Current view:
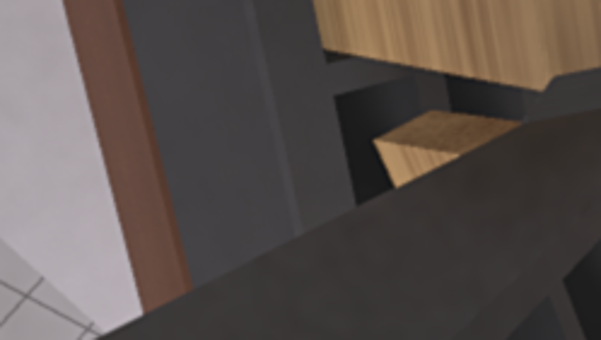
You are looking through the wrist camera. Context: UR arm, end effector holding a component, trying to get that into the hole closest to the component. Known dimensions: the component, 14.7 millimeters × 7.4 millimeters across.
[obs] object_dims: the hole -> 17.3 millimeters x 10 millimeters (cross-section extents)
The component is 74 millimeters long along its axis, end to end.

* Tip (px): (427, 180)
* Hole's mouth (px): (388, 154)
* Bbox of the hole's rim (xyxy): [332, 74, 440, 236]
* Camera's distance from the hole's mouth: 16.8 cm
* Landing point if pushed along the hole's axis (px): (399, 172)
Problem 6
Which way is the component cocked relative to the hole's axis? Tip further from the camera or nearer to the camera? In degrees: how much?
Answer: Further, 2.0°
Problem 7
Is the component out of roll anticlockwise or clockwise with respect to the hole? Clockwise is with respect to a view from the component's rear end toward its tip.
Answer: Anticlockwise
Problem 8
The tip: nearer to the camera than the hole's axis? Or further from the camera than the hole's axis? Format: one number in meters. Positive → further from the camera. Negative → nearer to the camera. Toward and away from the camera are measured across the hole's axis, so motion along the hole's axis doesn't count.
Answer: 0.002
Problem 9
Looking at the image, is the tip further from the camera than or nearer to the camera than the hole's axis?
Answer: Further
